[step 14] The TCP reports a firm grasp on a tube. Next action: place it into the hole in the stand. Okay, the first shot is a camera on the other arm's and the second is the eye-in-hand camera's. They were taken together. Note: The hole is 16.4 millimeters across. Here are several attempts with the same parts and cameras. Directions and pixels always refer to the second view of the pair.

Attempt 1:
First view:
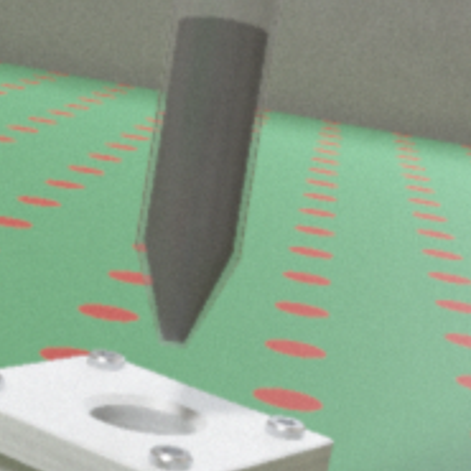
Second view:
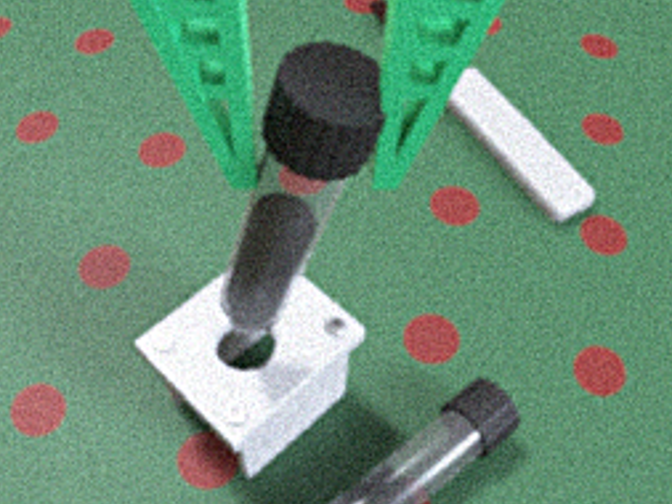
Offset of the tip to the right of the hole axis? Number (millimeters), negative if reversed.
0

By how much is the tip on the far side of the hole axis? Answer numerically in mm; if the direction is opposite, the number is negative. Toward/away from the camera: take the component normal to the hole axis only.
-2

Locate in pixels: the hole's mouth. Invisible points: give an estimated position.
(244, 340)

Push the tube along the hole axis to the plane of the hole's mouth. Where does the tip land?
(244, 348)

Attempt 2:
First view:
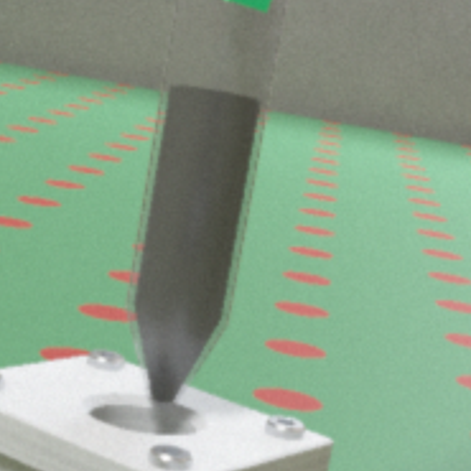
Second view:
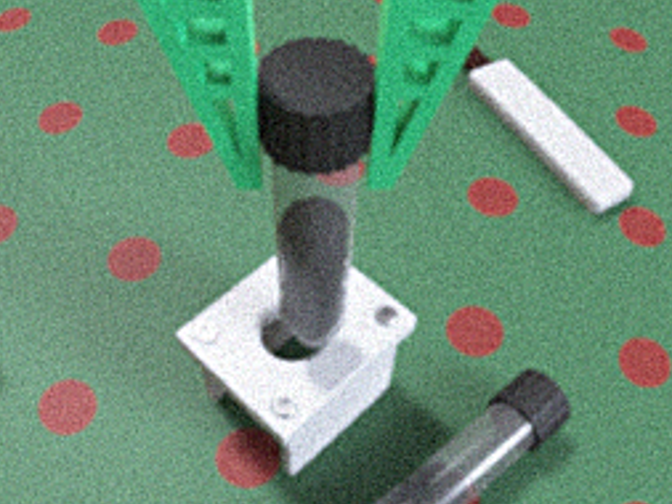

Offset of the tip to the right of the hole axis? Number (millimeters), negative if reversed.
5

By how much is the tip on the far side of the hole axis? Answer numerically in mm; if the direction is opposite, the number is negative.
-3

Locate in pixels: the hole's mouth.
(291, 330)

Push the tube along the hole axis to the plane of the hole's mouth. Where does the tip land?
(313, 341)
